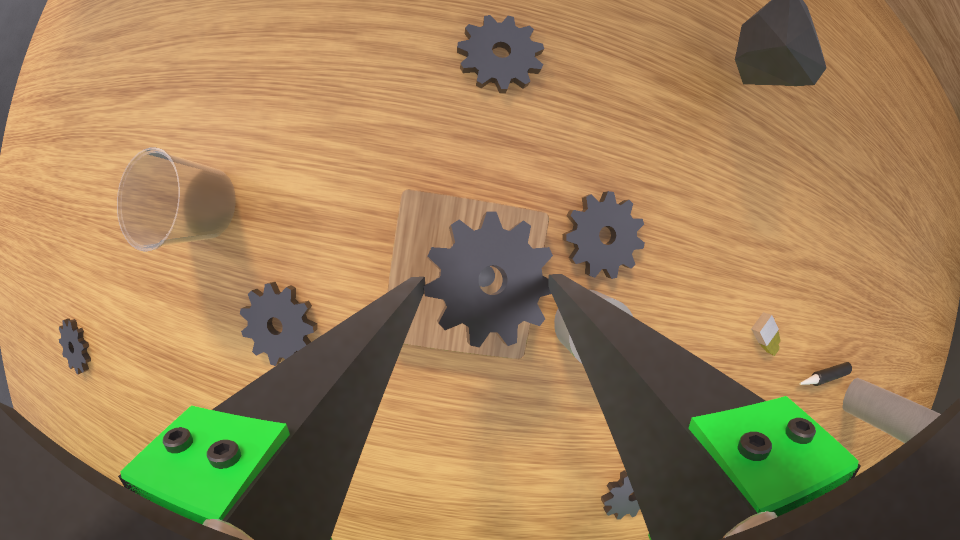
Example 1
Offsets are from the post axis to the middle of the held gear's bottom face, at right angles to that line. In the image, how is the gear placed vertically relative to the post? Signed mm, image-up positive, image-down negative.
-0.8 mm

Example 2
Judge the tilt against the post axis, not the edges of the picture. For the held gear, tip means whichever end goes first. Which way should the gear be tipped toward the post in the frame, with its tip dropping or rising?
rising

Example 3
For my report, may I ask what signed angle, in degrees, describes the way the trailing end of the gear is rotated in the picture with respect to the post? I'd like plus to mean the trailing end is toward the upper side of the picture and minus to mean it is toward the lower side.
+8°

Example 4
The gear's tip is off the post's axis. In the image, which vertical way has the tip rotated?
Down

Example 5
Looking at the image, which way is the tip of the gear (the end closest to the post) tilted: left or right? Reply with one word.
left

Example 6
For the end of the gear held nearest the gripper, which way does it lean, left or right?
right

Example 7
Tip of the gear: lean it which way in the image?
Right

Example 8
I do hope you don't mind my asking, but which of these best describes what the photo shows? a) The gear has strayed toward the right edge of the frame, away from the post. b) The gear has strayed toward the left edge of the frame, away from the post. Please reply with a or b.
a

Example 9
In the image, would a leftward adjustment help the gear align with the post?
Yes
